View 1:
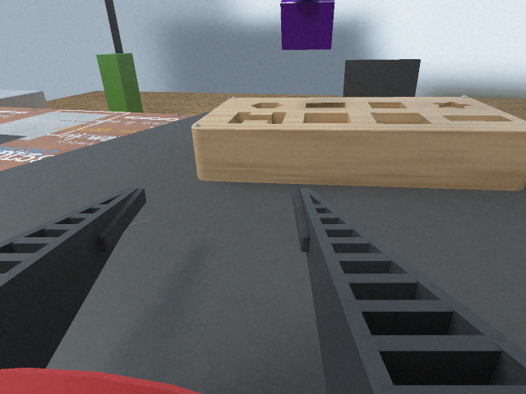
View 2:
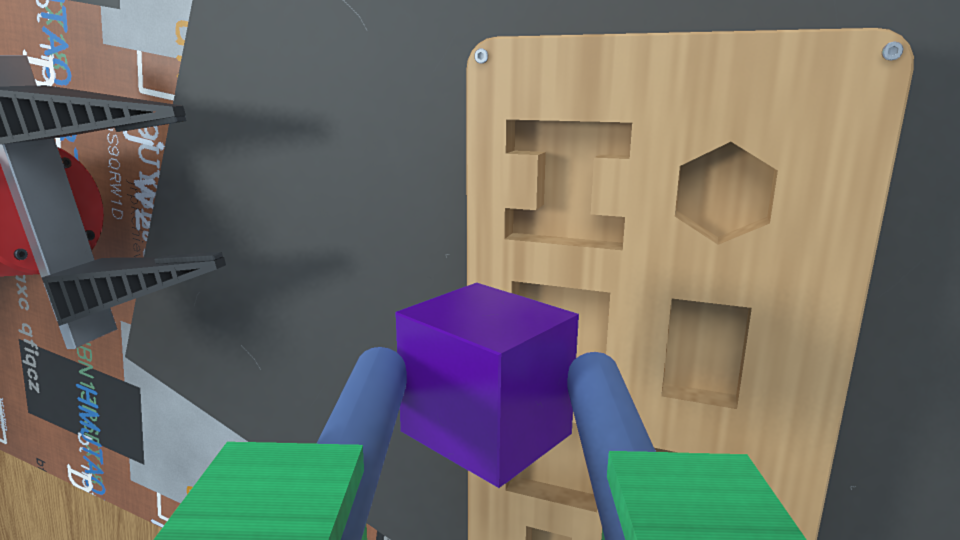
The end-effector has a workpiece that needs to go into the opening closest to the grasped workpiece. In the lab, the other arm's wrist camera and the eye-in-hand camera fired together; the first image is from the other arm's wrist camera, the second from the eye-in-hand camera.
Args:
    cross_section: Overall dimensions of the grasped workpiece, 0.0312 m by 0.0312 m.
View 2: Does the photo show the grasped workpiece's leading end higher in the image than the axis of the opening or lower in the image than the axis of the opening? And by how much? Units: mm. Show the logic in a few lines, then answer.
Leading end at x=523, y=355, opening at x=557, y=333
Gap along the axis ≈ 51.2 mm
Pushed straight in, it lands at x=568, y=291
Its miss has a component of 42.8 px up in the image
Scale that way ≈ 2.83 px/mm
Offset = 42.8 / 2.83 = 15.1 mm
Answer: Higher, 15.1 mm
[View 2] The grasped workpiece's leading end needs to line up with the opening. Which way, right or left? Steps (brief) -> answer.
Leading end at x=523, y=355, opening at x=557, y=333
Gap along the axis ≈ 51.2 mm
Pushed straight in, it lands at x=568, y=291
Its miss has a component of 9.0 px right
Scale that way ≈ 3.0 px/mm
Offset = 9.0 / 3.0 = 3.0 mm
Answer: Left
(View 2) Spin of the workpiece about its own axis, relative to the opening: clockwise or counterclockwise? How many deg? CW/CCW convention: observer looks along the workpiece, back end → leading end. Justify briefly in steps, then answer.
Across its leading end, its midline runs from x=522, y=409 to x=525, y=296
Matched to the opening, that would run from x=522, y=410 to x=524, y=296
So it's rolled about 1° clockwise
Answer: Clockwise, 1°
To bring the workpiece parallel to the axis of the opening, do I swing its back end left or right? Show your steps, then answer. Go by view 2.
Leading end at x=523, y=355
20 mm back along its center line: x=468, y=384
If it were straight, that would be at x=497, y=391
The difference has a component of 31.6 px left
At about 4.28 px/mm, that's 31.6 / 4.28 = 7.4 mm
Its back end leans asin(7.4 / 20) = 22° that way, so its leading end points right
Answer: Right
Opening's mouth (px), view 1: x=326, y=117
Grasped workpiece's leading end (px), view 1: x=307, y=39
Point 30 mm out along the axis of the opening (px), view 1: x=328, y=73
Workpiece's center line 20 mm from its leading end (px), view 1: x=308, y=7
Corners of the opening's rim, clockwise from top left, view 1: x=304, y=112, x=348, y=112, x=352, y=123, x=302, y=122
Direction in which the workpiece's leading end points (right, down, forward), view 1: [0.07, 0.68, 0.73]
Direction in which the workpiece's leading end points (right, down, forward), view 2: [0.67, -0.23, 0.70]
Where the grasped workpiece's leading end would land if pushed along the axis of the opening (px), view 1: x=305, y=116
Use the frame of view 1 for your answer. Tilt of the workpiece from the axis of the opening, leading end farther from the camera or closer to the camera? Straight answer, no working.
Farther
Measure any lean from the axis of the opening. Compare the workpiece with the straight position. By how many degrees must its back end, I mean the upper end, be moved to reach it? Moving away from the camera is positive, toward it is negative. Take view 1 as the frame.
+22°
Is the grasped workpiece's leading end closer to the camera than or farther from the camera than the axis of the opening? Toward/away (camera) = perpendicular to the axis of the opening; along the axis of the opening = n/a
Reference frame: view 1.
Farther
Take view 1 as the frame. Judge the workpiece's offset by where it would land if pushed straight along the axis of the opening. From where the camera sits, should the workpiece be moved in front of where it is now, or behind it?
in front
